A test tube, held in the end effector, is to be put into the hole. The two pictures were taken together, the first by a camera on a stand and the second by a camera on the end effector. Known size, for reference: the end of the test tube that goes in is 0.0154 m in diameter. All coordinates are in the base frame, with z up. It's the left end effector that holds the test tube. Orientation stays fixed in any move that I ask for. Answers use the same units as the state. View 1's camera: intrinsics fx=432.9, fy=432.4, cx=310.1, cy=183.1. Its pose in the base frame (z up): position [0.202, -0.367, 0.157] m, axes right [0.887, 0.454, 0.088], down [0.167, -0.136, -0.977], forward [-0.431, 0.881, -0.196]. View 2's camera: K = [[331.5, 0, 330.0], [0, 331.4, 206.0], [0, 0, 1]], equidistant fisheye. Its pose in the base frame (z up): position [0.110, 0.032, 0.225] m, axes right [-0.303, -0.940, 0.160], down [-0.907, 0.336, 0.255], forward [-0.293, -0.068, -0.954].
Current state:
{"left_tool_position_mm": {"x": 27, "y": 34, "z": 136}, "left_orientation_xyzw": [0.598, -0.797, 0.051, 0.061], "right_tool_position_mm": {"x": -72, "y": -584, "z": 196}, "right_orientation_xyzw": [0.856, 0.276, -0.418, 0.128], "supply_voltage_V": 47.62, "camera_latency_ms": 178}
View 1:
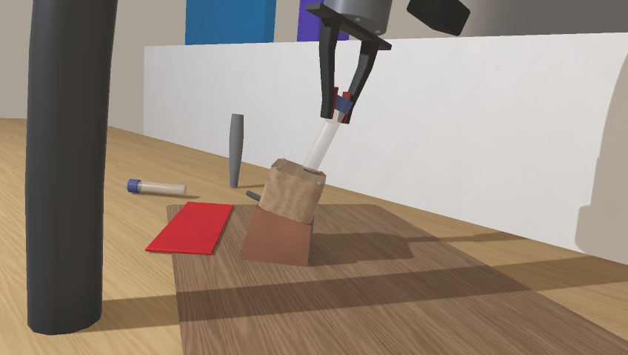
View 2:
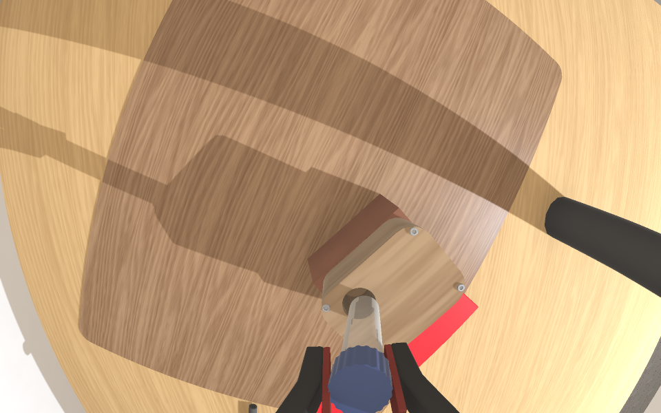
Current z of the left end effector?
136 mm
